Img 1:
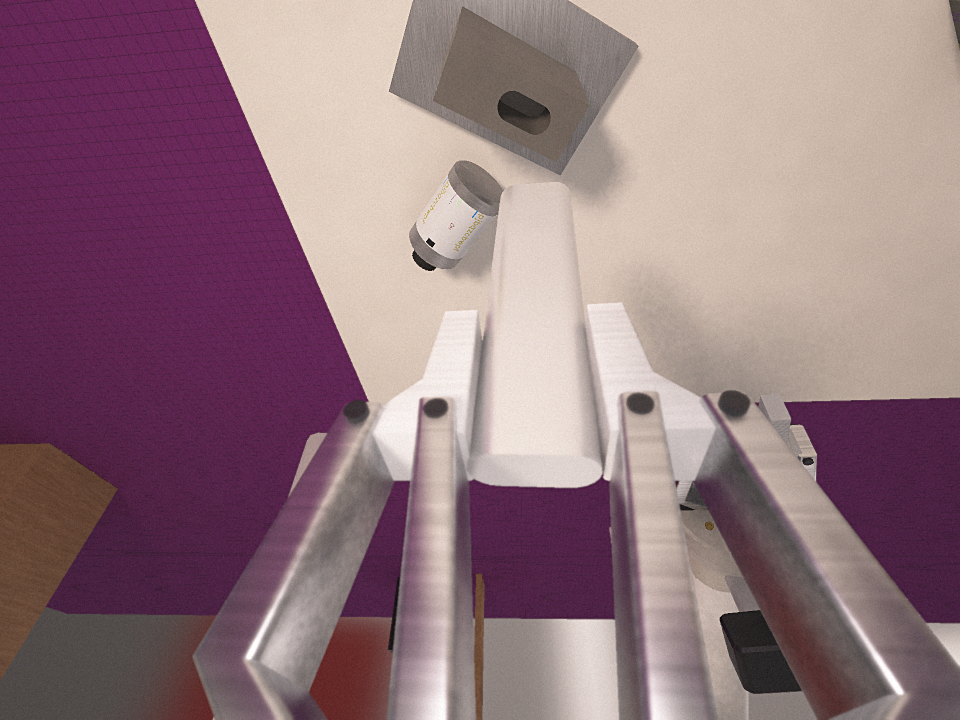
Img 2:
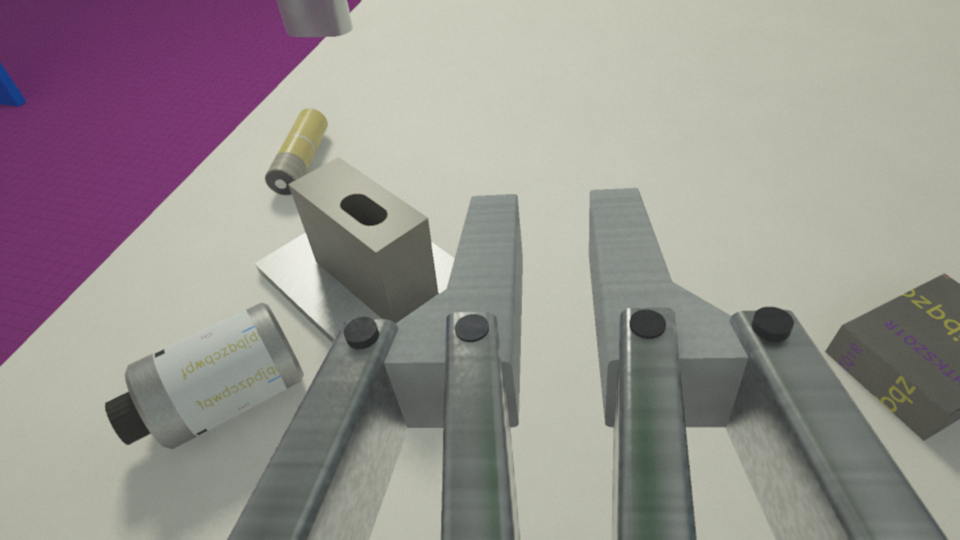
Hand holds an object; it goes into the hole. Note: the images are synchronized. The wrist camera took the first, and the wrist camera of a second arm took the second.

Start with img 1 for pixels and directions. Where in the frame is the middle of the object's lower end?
(535, 199)

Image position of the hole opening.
(524, 113)

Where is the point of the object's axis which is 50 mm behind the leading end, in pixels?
(534, 282)

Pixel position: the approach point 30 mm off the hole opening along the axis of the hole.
(527, 138)

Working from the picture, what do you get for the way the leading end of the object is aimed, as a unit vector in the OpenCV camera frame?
[0.09, -0.72, 0.68]

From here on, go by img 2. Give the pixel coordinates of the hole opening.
(363, 209)

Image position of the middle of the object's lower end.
(319, 30)

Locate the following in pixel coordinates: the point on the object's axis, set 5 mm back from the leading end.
(315, 15)

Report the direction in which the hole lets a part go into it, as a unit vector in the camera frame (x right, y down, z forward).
[0.04, 0.69, 0.73]

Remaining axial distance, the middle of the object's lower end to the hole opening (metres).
0.084 m

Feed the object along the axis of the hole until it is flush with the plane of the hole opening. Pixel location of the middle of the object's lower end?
(363, 209)

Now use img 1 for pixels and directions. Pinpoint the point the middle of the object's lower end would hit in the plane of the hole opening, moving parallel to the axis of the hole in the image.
(524, 113)

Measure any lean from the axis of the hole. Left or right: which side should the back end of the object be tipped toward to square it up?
Right

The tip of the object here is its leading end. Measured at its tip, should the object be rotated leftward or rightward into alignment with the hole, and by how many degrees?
Leftward, 3.4°

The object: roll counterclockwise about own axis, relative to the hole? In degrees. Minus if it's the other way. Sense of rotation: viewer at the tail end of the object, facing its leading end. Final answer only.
31.2

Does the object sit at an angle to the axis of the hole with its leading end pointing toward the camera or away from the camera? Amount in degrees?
away, 2.3 degrees

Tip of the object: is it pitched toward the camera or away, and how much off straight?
Away, 2.3°
